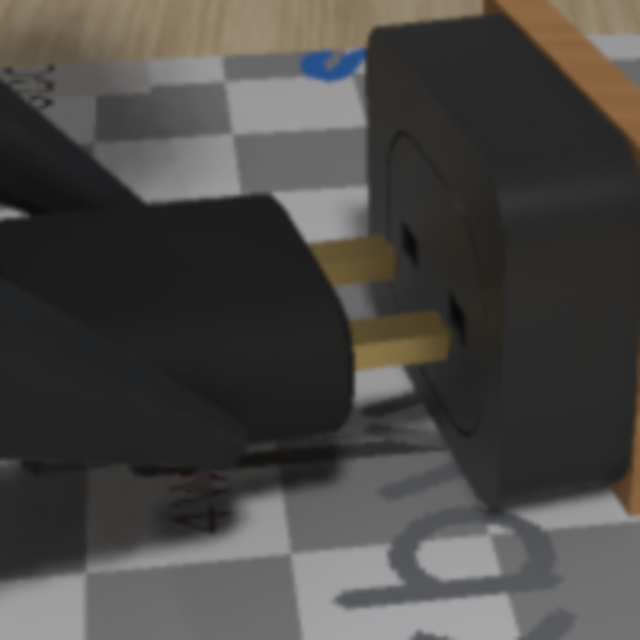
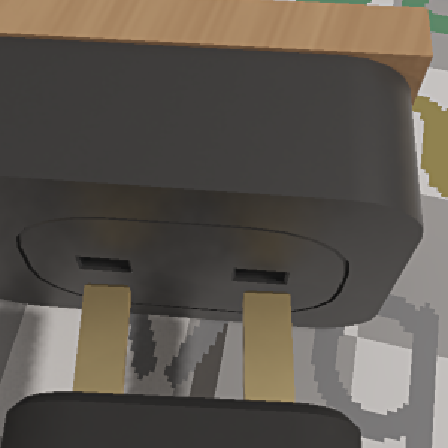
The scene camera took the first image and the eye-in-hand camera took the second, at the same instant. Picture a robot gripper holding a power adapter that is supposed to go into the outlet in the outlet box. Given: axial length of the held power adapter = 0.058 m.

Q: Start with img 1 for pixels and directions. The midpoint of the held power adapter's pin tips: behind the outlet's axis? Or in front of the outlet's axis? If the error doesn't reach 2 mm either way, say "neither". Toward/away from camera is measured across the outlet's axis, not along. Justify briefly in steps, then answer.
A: Img 1: leading end at (417, 293), outlet at (432, 281)
Img 2: leading end at (186, 291), outlet at (181, 270)
Let g be the gap along the axis, d the offset away from img 1's camera, and s the offset downward in img 1
s ≈ 1.4 mm
In img 1 it looks 2.4 mm out along the axis: 0.96 g + 0.26 d = 2.4
In img 2 it looks 1.0 mm across the axis (right is positive): -0.83 d + 0.55 s = 1.0
Solving: g = 2.6 mm, d = -0.3 mm
So: neither

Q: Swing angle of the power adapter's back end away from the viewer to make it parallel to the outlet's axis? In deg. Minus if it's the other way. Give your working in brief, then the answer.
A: If it were straight, the power adapter would be seen about 75° from end-on
It's seen about 71° from end-on
Its back end leans 75 - 71 = 4° toward the viewer, so its leading end points away from the viewer
So: 4

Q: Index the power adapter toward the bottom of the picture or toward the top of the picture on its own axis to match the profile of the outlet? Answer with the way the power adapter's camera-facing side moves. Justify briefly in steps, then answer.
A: Across its leading end, its midline runs from (416, 305) to (418, 281)
Matched to the outlet, that would run from (416, 306) to (418, 281)
So it's rolled about 2° toward the bottom of the picture
So: up

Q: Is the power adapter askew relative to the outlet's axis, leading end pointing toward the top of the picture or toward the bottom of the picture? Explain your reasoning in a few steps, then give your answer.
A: Leading end at (417, 293)
30 mm back along its center line: (208, 319)
If it were straight, that would be at (206, 326)
The difference has a component of 7.0 px toward the top of the picture
At about 7.37 px/mm, that's 7.0 / 7.37 = 0.9 mm
Its back end leans asin(0.9 / 30) = 2° that way, so its leading end points toward the bottom of the picture
So: down

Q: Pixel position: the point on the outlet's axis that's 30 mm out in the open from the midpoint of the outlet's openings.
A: (223, 313)

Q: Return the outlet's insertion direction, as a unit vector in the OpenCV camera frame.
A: [0.95, -0.16, 0.27]

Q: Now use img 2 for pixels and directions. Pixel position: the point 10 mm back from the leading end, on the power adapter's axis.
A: (184, 366)

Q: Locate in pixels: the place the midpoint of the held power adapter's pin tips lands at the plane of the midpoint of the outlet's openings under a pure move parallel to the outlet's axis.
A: (188, 273)

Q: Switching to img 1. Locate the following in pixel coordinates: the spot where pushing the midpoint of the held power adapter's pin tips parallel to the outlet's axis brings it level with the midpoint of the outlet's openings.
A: (434, 291)

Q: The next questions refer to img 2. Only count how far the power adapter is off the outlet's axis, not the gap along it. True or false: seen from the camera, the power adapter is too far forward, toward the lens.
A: False

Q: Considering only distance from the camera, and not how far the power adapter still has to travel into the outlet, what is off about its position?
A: It is too far from the camera
